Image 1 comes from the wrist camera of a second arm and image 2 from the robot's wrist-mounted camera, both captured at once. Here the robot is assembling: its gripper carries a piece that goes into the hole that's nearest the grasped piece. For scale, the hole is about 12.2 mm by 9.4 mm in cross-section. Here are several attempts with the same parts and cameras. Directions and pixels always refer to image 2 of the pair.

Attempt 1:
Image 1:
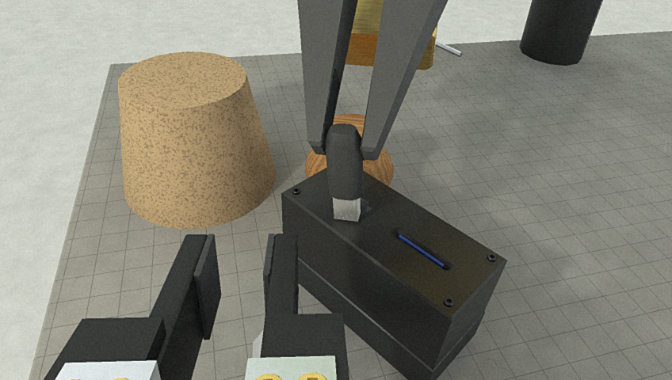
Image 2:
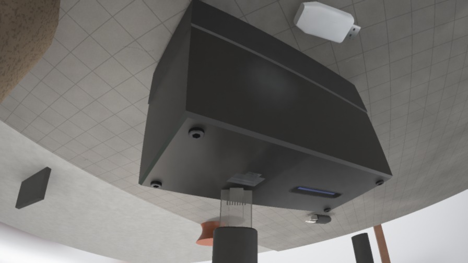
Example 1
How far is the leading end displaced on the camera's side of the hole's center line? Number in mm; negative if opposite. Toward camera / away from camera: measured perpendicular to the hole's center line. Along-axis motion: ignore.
-9
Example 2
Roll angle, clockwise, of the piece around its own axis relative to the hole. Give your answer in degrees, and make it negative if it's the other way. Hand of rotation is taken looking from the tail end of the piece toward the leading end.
-32
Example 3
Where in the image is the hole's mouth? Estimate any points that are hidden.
(246, 180)
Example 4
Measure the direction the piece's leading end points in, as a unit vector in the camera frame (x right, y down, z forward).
[0.02, -0.82, 0.57]

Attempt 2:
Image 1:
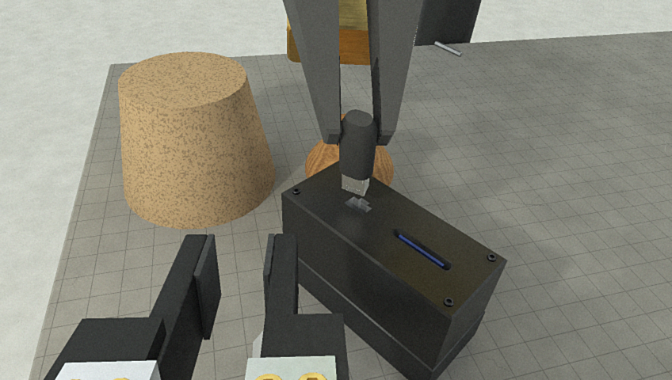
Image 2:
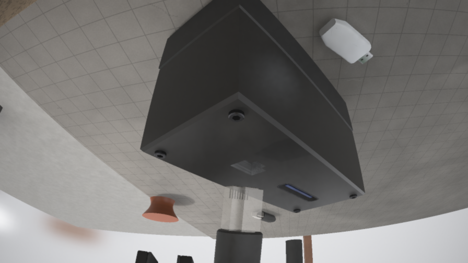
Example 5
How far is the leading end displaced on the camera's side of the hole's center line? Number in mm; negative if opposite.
3
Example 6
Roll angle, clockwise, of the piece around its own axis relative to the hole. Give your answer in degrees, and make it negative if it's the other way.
-21
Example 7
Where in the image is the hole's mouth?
(248, 168)
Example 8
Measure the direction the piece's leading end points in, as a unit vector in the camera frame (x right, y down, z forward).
[0.09, -0.95, 0.29]

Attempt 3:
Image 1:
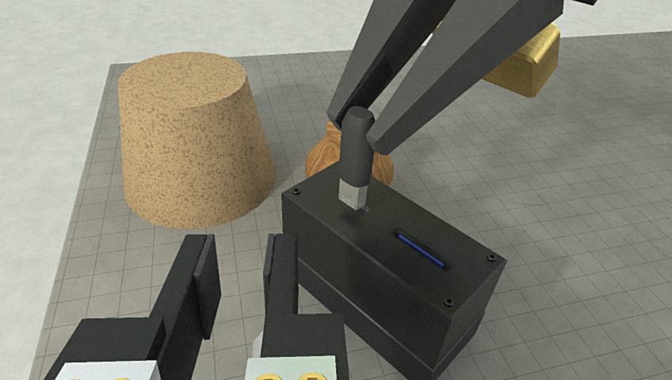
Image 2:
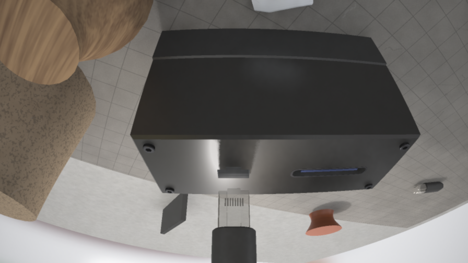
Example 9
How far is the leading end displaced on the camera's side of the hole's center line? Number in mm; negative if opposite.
-5
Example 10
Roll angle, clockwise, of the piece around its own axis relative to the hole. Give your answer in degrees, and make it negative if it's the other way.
-1
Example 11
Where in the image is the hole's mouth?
(233, 174)
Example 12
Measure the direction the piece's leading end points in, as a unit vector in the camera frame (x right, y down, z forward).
[0.00, -0.80, 0.59]

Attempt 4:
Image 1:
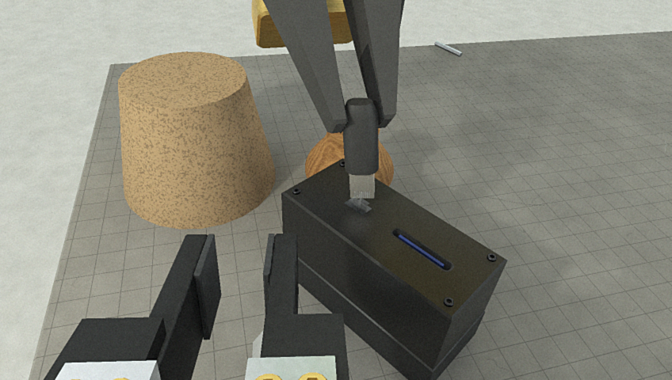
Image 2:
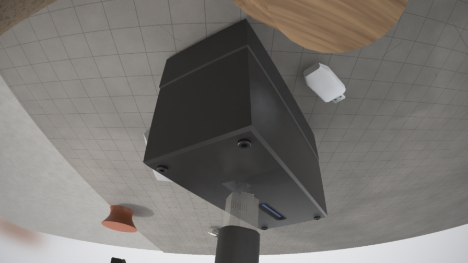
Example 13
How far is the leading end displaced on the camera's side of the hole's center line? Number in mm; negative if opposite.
1
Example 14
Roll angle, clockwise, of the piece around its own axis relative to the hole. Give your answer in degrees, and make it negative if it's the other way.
-38
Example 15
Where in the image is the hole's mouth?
(236, 187)
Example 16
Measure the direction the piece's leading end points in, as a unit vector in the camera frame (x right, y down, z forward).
[0.09, -0.73, 0.68]
